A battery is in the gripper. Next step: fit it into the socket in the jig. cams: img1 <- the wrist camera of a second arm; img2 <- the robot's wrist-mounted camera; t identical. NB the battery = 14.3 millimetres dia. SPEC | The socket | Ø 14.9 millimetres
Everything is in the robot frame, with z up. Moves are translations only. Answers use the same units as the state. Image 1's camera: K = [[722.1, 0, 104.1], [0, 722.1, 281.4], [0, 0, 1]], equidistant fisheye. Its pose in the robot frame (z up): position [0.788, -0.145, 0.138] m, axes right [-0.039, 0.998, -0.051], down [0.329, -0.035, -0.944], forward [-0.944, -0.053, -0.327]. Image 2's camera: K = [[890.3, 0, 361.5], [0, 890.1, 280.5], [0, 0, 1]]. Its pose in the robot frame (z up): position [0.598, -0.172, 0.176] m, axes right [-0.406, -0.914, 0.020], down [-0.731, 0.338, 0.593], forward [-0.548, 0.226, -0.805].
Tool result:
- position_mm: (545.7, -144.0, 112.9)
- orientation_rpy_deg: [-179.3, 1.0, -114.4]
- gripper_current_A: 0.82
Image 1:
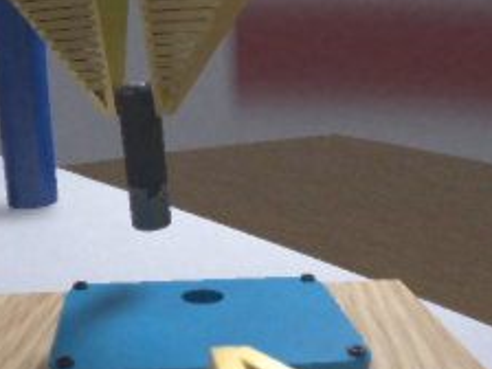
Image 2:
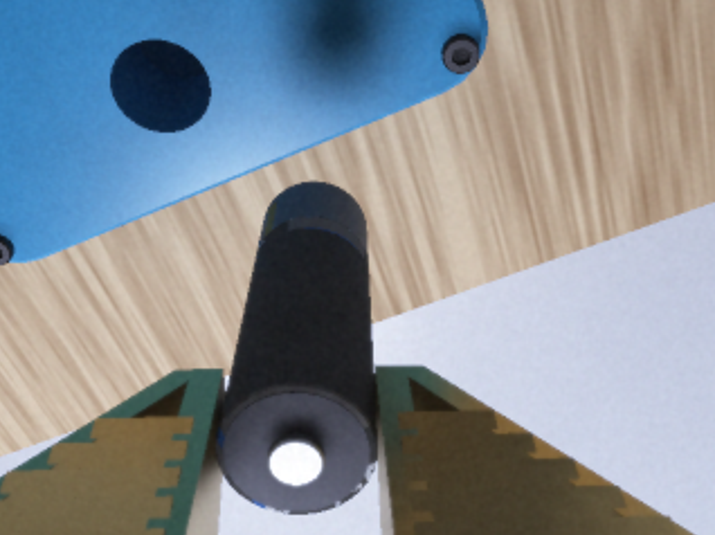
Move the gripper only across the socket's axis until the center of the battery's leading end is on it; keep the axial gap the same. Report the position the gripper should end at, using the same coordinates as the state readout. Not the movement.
(565.8, -127.8, 112.9)

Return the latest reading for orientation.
[-179.3, 1.0, -114.4]
